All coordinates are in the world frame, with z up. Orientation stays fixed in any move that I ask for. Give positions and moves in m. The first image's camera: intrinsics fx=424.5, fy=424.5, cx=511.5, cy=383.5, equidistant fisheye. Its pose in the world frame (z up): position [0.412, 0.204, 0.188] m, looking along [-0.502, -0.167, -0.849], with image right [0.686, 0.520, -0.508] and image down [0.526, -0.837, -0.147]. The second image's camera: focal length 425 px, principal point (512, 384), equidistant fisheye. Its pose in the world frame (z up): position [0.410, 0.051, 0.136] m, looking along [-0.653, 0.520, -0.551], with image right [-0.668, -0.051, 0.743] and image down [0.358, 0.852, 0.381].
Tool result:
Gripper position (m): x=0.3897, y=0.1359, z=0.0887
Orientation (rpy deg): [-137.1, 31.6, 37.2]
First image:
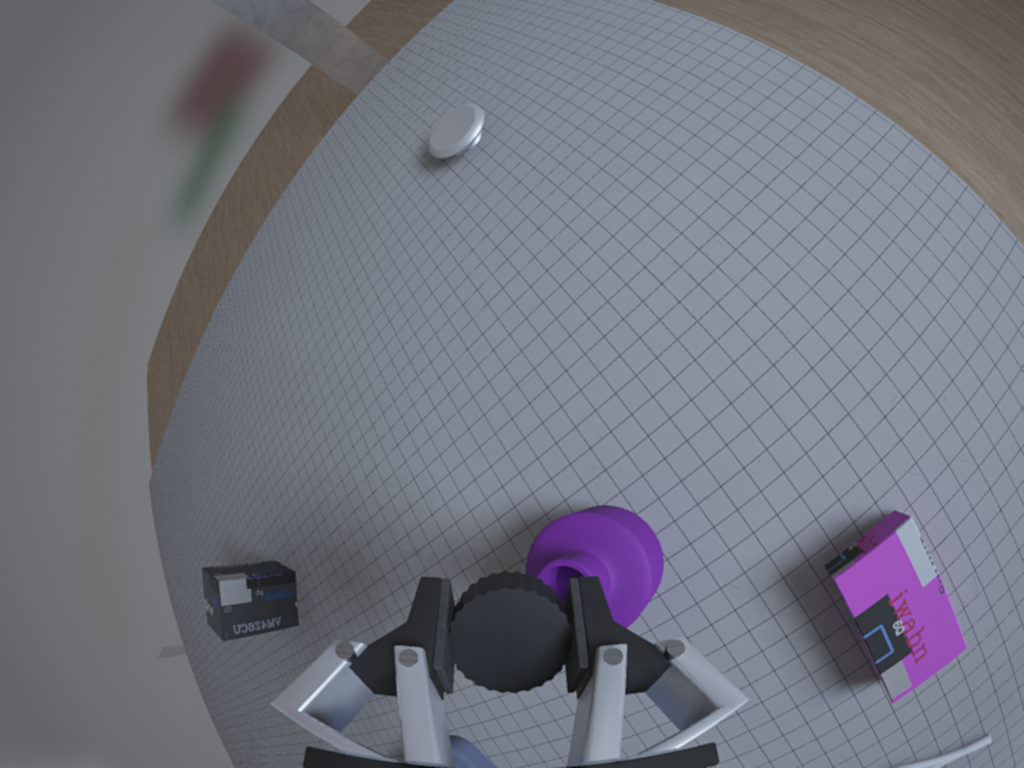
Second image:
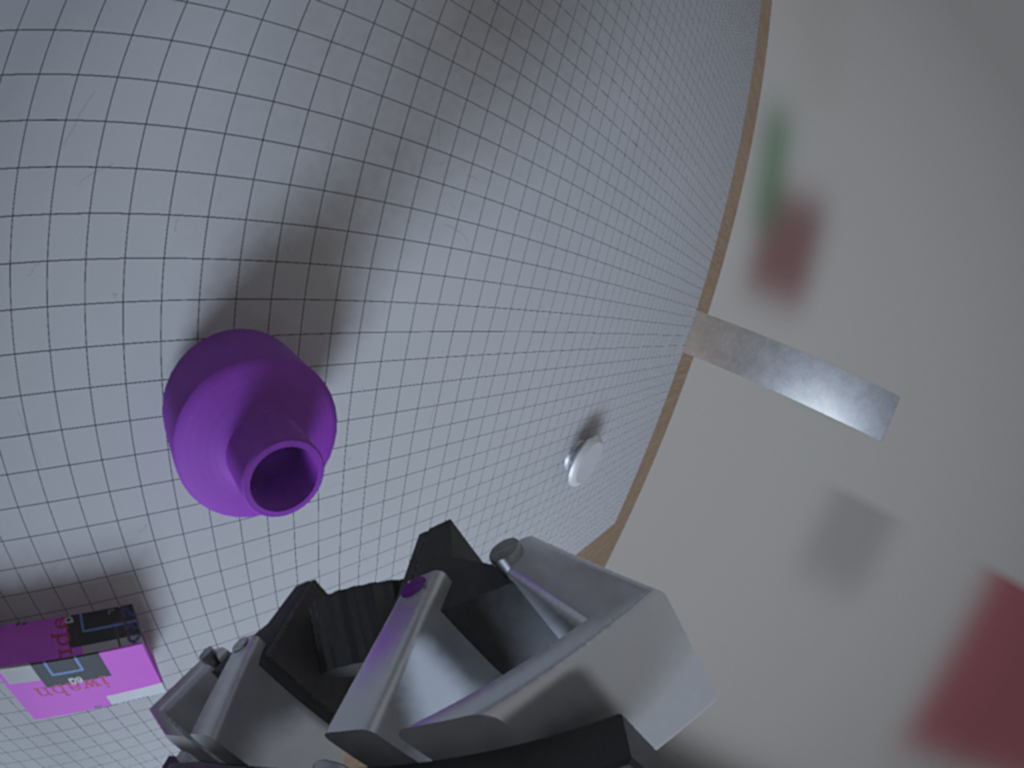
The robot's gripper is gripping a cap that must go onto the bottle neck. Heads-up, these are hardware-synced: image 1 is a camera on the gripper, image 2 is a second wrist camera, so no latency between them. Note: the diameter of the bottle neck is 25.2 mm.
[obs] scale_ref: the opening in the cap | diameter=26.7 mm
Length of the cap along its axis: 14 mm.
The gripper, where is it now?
x=0.3897, y=0.1359, z=0.0887
